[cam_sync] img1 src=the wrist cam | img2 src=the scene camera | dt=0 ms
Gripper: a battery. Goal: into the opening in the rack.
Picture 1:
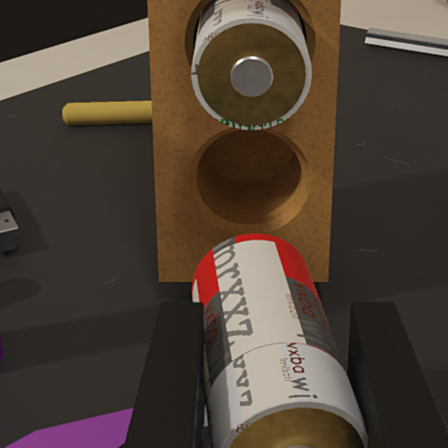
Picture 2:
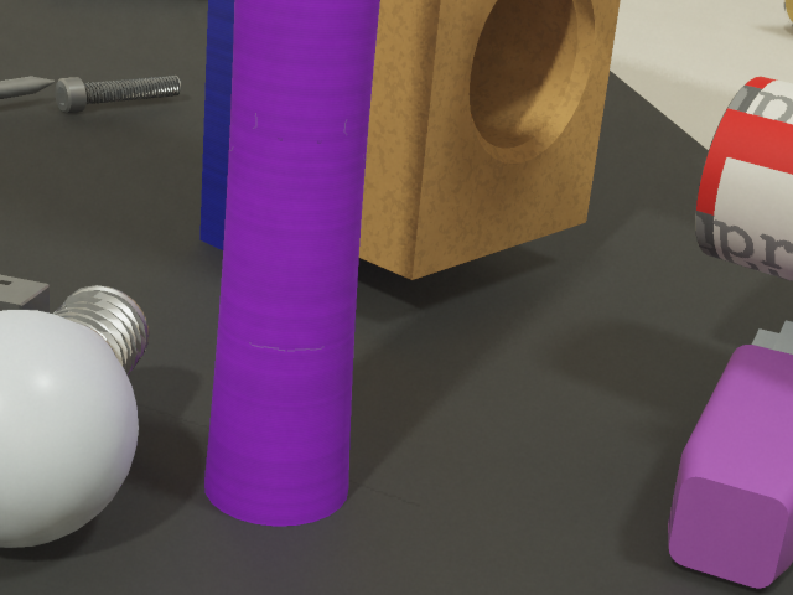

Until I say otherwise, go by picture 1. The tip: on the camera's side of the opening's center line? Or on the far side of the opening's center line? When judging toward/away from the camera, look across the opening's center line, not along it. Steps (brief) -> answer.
Picture 1: tip at [250, 284], opening at [249, 181]
Picture 2: tip at [733, 166], opening at [535, 64]
Let g be the gap along the axis, d the offset away from picture 1's camera, and s the offset to the right in picture 1
s ≈ -0.3 mm
In picture 1 it looks 22.4 mm out along the axis: 0.46 g + 0.89 d = 22.4
In picture 2 it looks 30.9 mm out along the axis: 0.82 g + 0.16 d + 0.54 s = 30.9
Solving: g = 36.7 mm, d = 6.2 mm
=> Far side

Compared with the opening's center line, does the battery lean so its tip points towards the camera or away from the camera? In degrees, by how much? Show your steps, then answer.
If it were straight, the battery would be seen about 34° from end-on
It's seen about 36° from end-on
Its tail end leans 36 - 34 = 2° away from the camera, so its tip points towards the camera
=> 2° towards

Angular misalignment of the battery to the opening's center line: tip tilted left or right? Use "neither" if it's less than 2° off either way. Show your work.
Tip at [250, 284]
30 mm back along its center line: [273, 379]
If it were straight, that would be at [253, 378]
The difference has a component of 20.4 px right
At about 5.43 px/mm, that's 20.4 / 5.43 = 3.8 mm
Its tail end leans asin(3.8 / 30) = 7° that way, so its tip points left
=> Left
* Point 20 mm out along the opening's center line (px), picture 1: [250, 220]
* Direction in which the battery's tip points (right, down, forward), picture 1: [-0.12, -0.36, 0.92]
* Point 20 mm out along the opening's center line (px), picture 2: [643, 94]
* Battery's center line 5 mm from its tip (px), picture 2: [767, 175]
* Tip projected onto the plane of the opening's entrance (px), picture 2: [529, 105]
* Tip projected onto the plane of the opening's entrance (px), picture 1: [248, 203]
